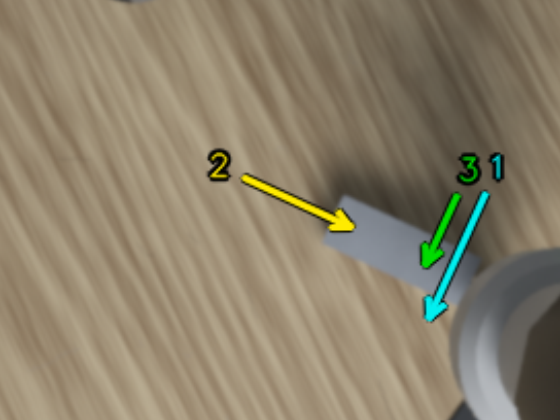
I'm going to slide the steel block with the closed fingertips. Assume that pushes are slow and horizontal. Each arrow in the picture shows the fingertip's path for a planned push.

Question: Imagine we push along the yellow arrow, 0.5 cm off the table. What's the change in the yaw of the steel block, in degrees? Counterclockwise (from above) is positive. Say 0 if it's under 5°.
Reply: 0
